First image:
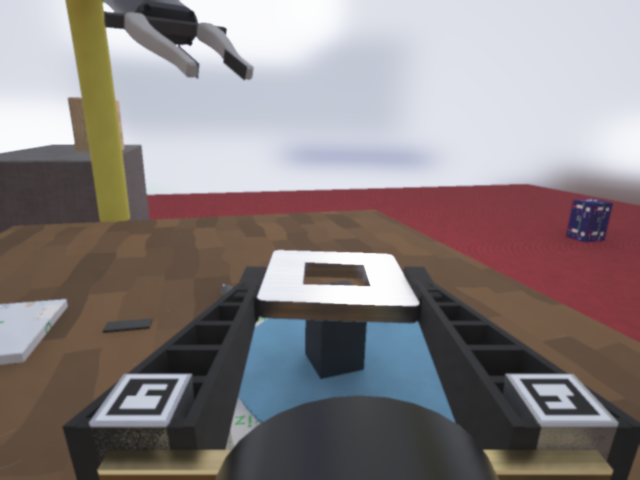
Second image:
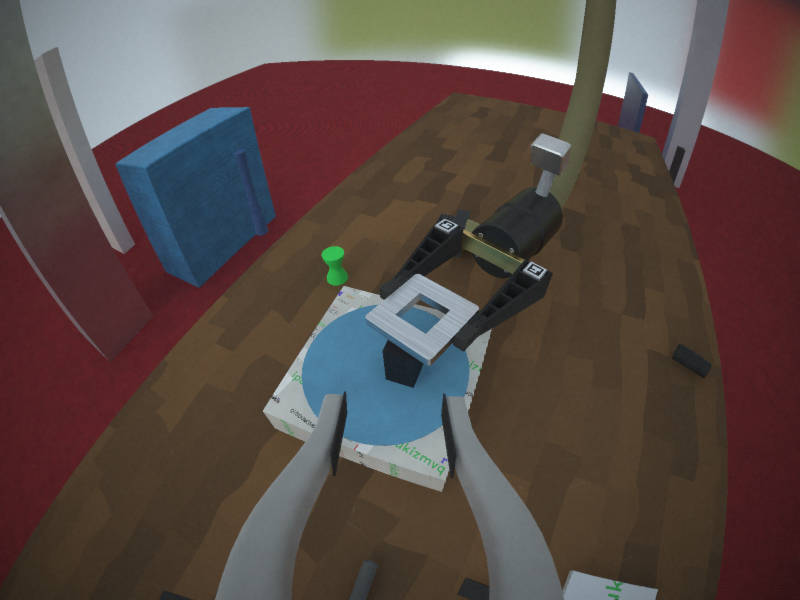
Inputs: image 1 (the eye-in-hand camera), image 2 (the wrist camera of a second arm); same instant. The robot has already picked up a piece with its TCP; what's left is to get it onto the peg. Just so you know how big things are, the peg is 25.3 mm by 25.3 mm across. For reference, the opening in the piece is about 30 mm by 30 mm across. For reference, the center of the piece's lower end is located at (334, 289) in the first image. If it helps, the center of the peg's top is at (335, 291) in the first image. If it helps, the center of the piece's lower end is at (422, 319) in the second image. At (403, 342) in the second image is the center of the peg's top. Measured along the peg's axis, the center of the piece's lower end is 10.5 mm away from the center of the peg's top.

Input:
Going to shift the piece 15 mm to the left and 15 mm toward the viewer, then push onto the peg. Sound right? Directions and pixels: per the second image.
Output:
No. Twist the piece 21° anticlockwise, as seen from its top. Then make that move, and slide it straight on.
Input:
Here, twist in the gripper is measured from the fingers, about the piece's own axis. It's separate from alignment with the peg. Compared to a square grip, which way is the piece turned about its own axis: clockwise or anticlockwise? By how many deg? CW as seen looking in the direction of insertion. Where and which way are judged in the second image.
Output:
0°
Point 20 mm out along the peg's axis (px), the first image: (337, 256)
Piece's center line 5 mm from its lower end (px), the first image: (335, 279)
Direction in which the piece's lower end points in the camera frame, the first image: [-0.04, 0.96, 0.27]
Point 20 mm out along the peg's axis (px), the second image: (403, 326)
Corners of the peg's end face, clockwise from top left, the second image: (394, 326), (424, 334), (413, 359), (382, 350)
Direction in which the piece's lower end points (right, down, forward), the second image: [0.05, 0.71, 0.70]
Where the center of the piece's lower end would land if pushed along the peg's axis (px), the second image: (422, 327)
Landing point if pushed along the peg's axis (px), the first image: (334, 309)
